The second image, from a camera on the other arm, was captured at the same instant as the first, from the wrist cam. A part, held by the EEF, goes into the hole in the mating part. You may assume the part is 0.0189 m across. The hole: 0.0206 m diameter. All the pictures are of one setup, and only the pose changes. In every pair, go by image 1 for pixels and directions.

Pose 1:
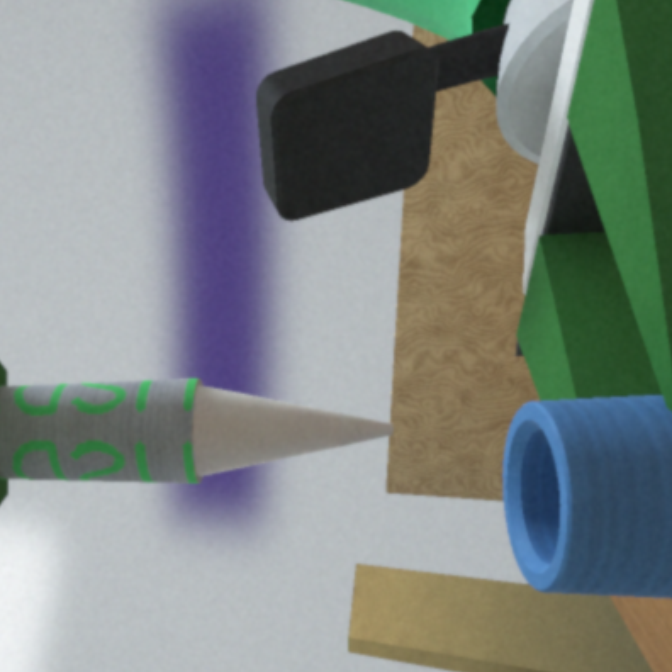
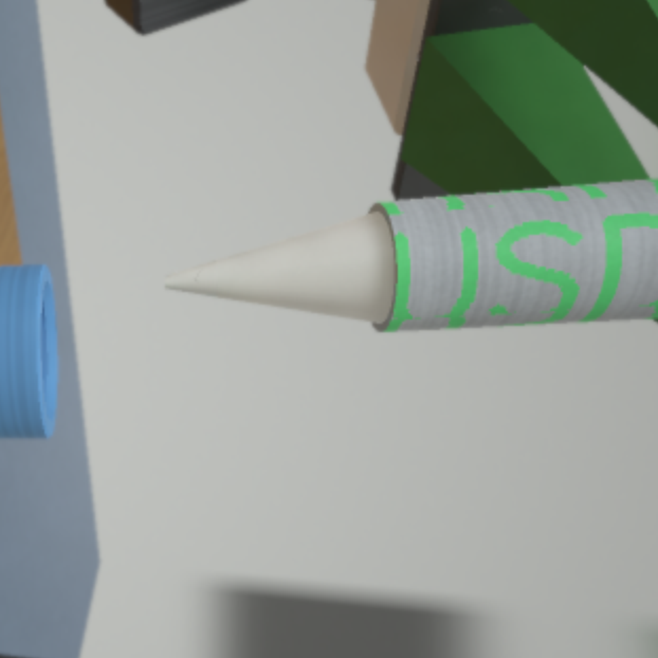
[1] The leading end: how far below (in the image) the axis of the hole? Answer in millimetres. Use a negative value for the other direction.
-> -10.9
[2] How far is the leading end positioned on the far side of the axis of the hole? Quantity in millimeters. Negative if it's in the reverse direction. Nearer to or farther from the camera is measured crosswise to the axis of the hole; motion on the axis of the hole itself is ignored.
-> -4.1
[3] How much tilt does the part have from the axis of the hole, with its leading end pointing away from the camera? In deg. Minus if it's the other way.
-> 0
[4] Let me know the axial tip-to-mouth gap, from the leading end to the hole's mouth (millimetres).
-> 18.7

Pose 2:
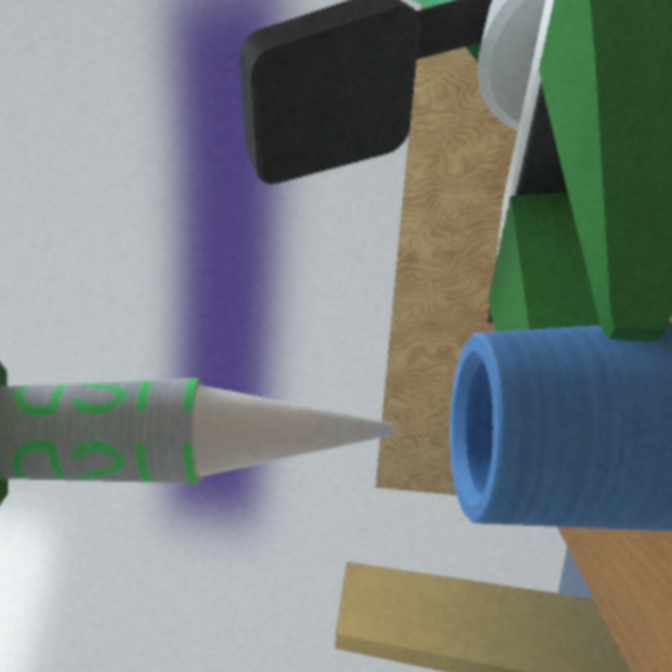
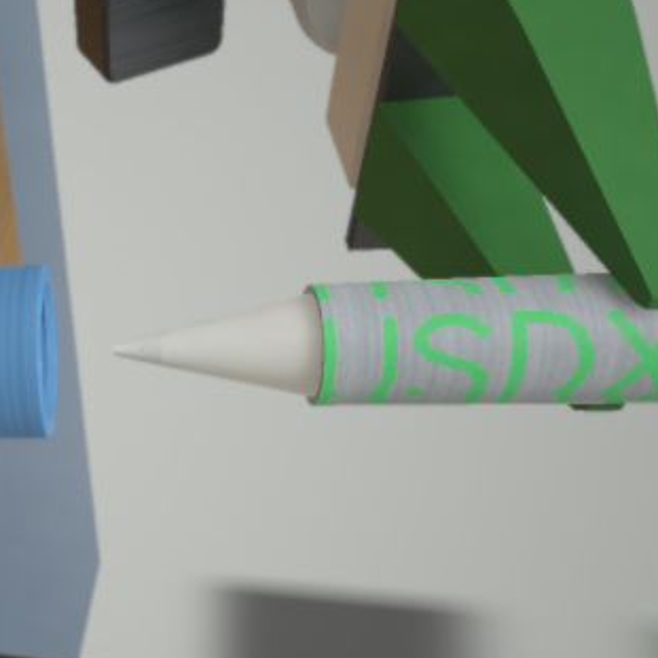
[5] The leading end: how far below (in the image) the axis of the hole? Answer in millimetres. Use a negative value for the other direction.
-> 0.0
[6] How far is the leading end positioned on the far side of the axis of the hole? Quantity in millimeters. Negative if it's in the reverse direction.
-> 0.0
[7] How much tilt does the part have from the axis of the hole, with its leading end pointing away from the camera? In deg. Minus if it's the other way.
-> 0
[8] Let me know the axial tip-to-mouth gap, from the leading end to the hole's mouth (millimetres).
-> 10.6

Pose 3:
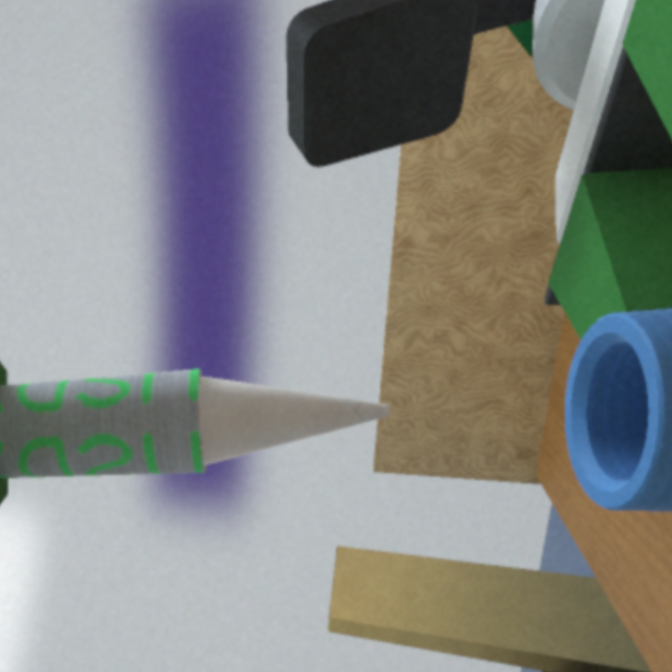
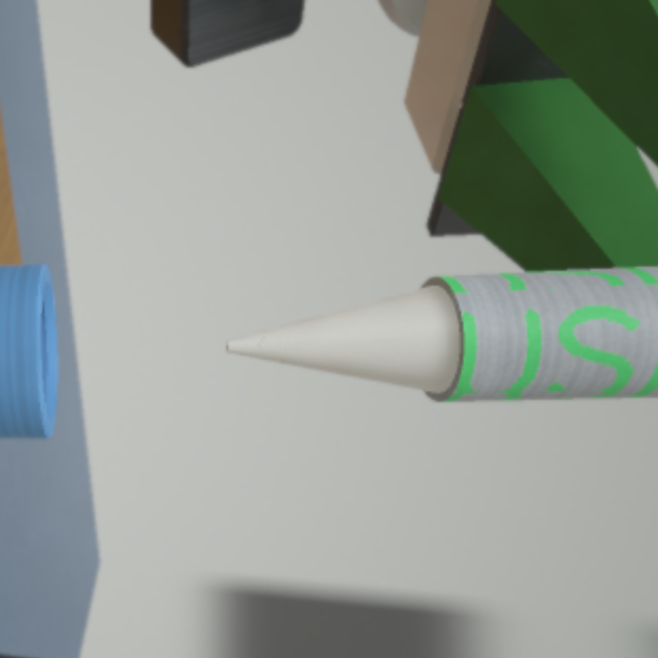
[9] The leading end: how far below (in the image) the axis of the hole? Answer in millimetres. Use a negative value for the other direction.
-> -1.4
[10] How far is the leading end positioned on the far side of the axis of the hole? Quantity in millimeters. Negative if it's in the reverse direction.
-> +1.2
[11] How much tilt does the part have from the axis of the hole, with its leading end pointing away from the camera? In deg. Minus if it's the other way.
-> +2
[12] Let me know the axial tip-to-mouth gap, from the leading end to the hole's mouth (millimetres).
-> 28.1

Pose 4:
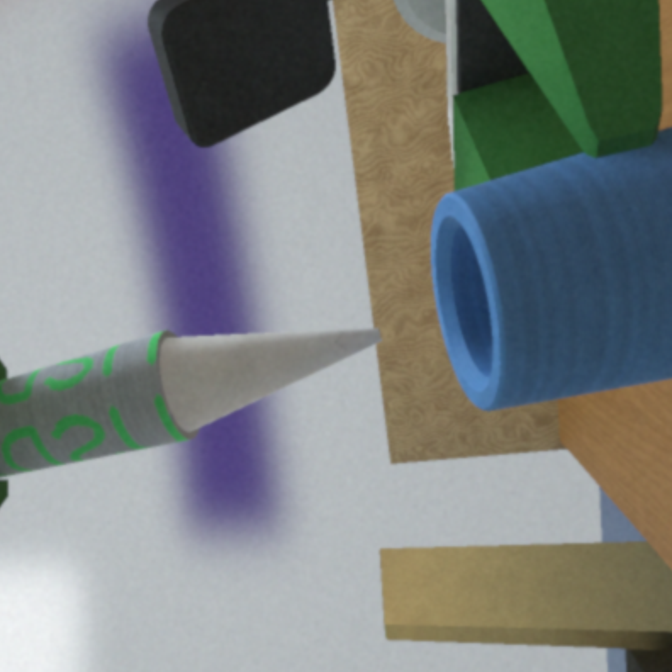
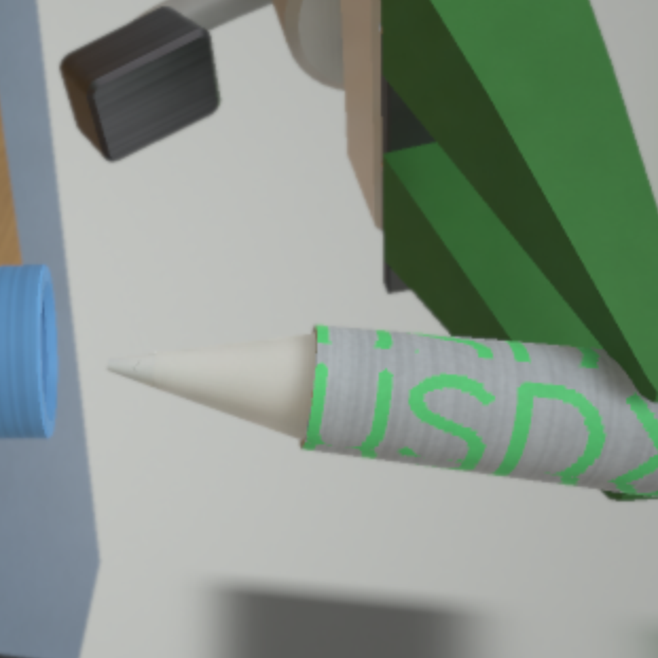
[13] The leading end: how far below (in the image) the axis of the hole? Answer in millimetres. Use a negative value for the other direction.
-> +1.4
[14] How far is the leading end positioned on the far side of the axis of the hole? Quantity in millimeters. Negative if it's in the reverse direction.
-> +2.2
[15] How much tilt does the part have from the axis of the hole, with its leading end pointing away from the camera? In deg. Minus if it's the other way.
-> -10
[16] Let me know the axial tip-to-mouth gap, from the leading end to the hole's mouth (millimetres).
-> 9.6

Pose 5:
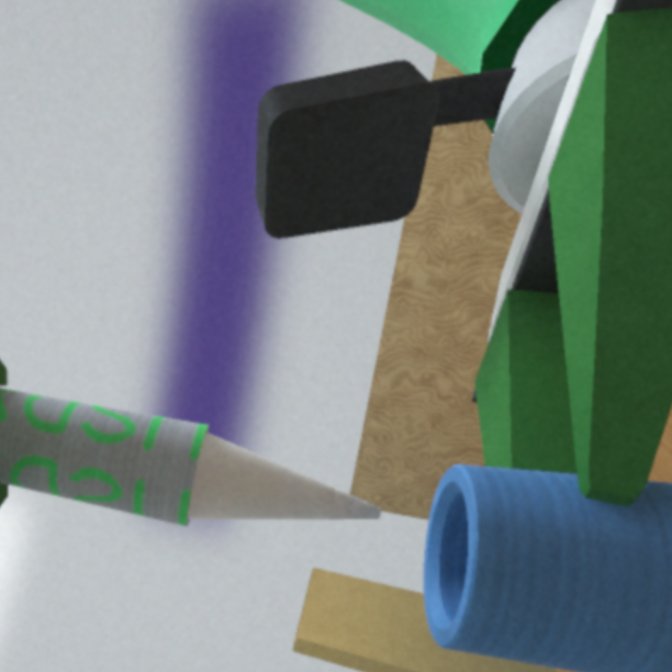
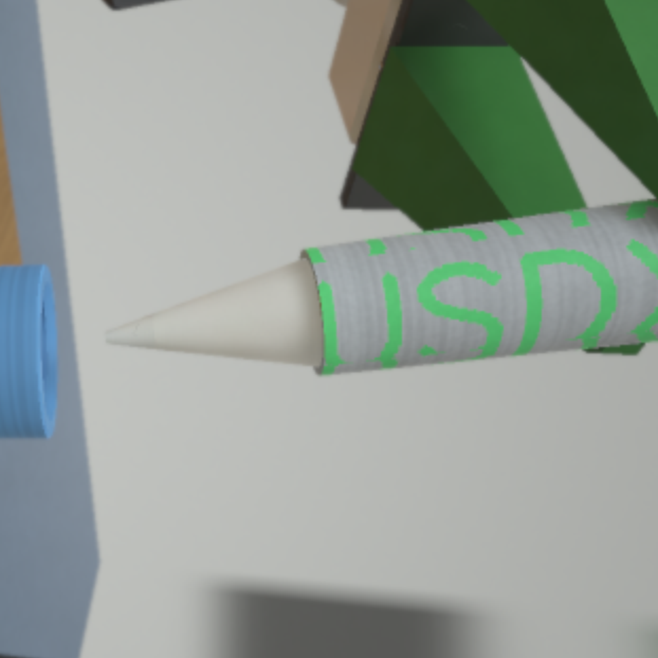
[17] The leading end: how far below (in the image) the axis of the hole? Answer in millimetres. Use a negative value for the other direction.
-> -5.3
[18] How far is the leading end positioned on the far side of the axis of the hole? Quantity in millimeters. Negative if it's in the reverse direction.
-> +1.6
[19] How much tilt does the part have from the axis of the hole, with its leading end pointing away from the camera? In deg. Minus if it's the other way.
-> +3
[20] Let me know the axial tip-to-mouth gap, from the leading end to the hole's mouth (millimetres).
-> 9.5

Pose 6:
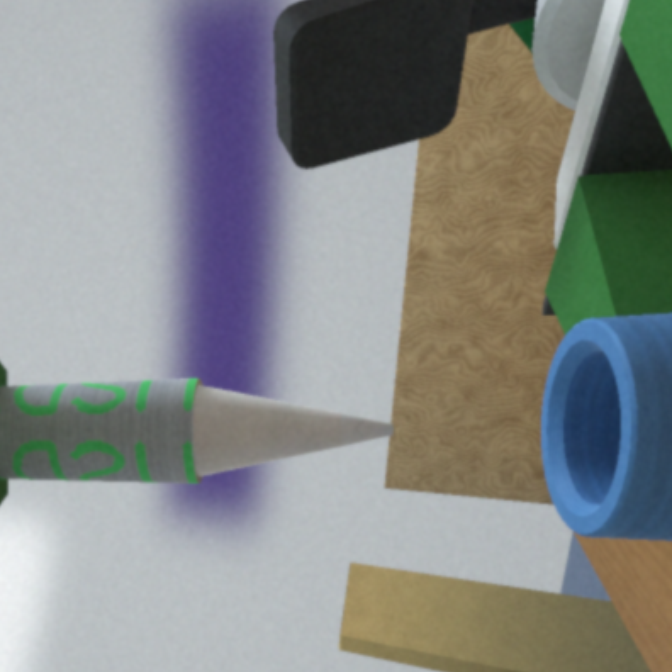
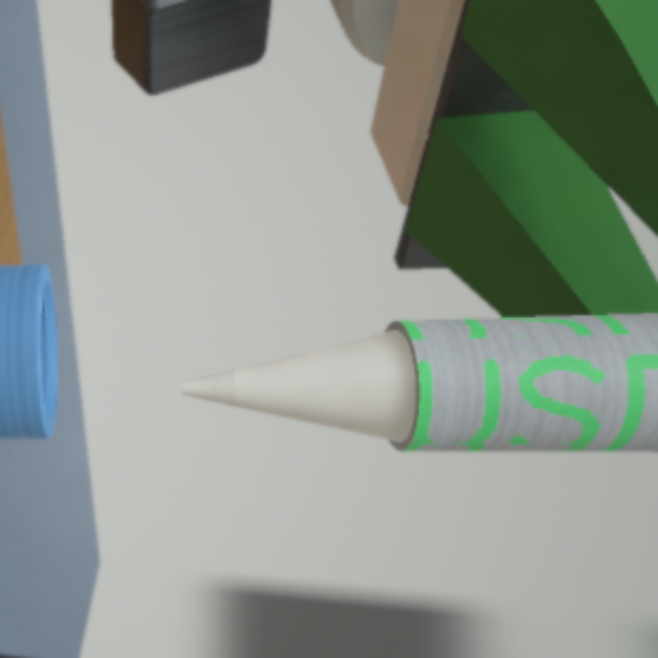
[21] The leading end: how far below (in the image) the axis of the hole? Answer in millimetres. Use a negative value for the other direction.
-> -0.1
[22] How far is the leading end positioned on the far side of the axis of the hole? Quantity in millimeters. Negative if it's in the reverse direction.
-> +8.8
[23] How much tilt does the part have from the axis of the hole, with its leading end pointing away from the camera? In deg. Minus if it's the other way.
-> 0
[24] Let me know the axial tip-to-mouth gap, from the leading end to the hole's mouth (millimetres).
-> 20.9
